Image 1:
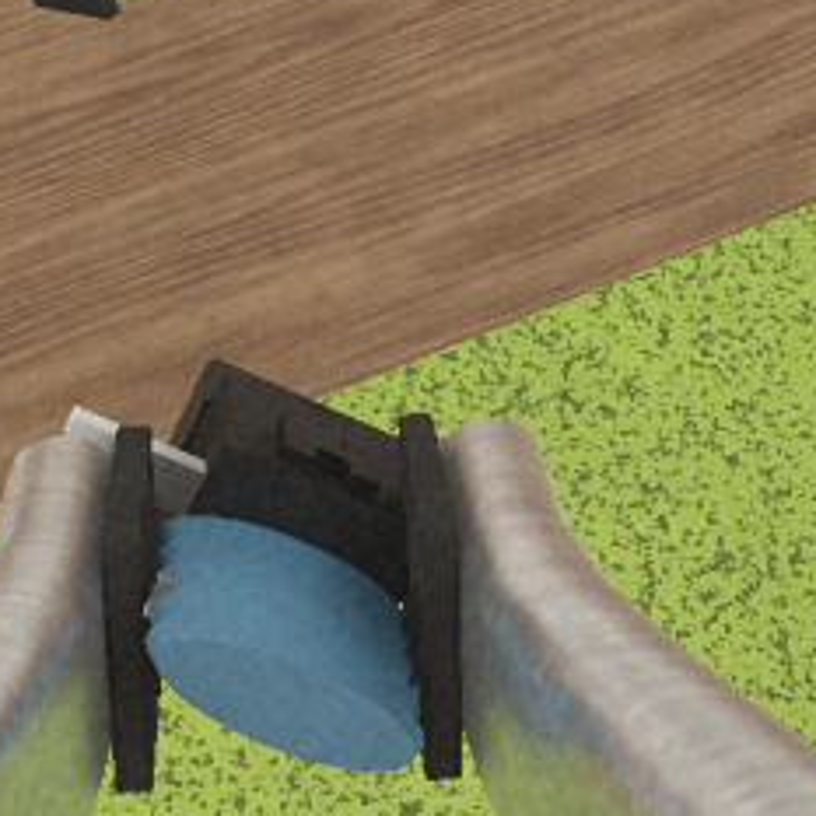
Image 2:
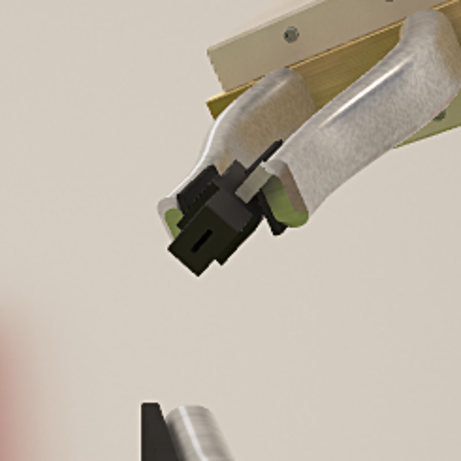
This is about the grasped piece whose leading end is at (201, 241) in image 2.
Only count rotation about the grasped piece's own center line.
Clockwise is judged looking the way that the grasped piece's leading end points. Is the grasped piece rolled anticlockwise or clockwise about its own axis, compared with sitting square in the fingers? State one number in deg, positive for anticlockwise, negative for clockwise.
-27
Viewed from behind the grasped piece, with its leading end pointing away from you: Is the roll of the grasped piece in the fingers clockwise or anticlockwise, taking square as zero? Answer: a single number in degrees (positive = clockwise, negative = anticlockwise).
27
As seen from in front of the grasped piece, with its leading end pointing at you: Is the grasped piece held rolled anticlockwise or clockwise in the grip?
anticlockwise
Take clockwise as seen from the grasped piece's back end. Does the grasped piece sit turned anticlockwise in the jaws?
no
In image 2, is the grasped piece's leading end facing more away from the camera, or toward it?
toward
